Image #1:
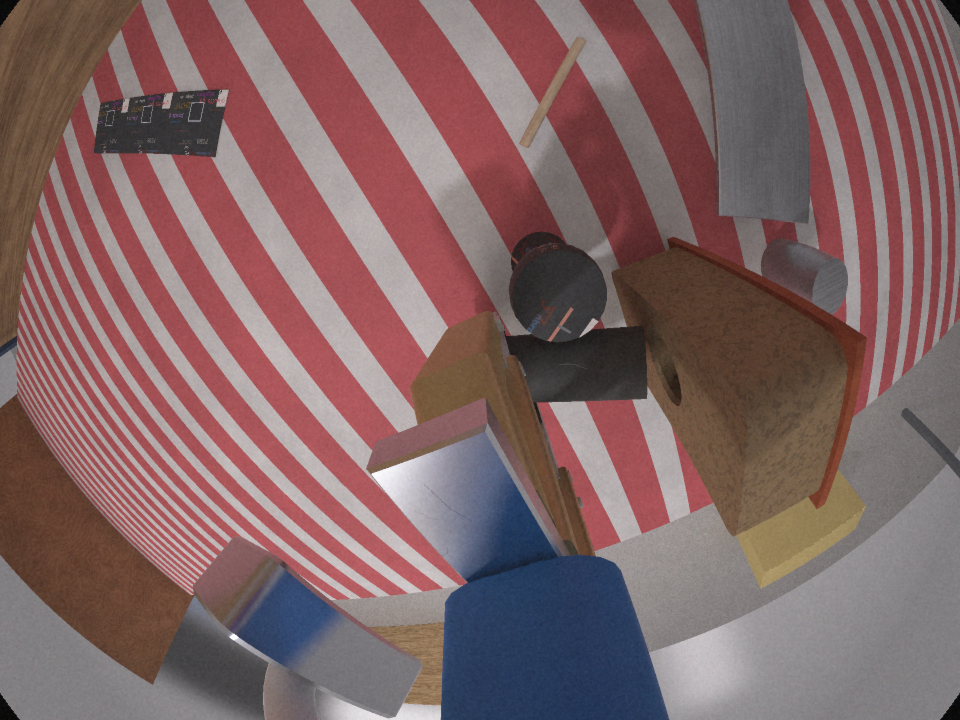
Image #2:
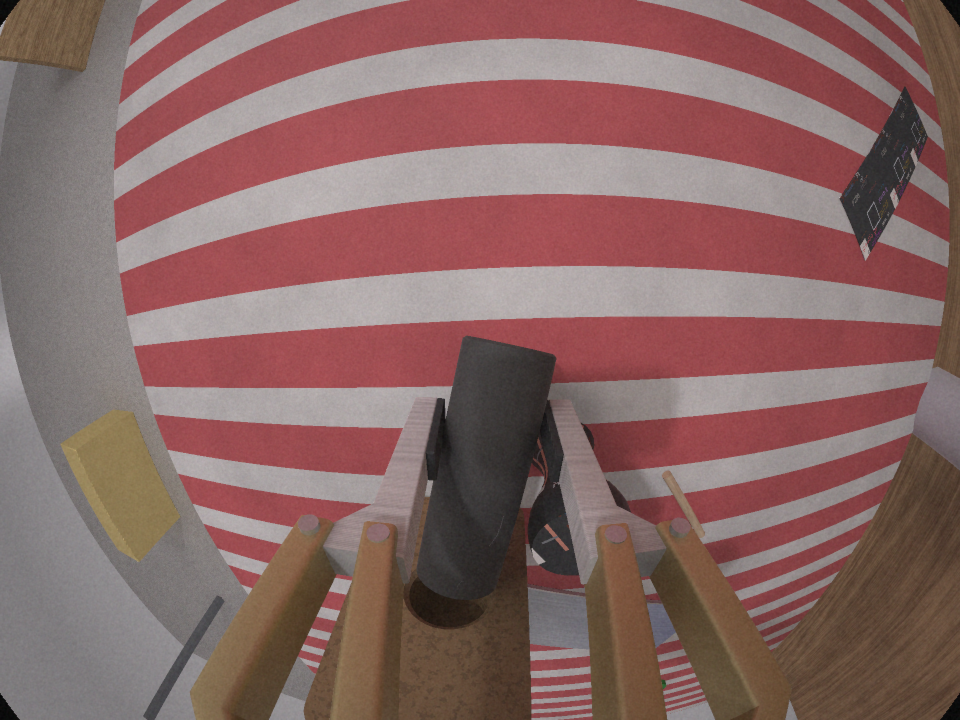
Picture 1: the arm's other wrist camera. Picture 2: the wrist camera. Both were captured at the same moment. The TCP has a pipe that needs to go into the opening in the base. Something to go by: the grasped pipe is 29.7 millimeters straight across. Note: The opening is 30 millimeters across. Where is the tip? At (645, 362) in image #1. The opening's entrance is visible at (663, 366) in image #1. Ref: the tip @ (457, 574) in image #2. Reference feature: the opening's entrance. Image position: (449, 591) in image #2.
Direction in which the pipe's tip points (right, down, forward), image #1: [0.91, -0.06, -0.41]
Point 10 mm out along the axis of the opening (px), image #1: (641, 375)
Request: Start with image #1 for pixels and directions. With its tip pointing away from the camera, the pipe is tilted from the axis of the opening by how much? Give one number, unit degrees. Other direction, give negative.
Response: -8
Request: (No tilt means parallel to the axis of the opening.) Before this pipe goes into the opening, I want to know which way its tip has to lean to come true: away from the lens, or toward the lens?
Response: Away from the lens
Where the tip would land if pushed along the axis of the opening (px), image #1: (659, 356)
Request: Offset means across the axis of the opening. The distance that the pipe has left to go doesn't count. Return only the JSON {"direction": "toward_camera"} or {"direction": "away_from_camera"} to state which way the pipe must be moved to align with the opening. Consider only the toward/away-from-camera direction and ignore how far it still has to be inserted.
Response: {"direction": "toward_camera"}
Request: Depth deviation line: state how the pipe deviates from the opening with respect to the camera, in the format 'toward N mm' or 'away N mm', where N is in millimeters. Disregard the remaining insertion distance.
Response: away 1.7 mm
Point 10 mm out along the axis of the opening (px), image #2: (448, 575)
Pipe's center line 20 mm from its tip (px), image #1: (597, 364)
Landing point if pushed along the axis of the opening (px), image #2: (457, 583)
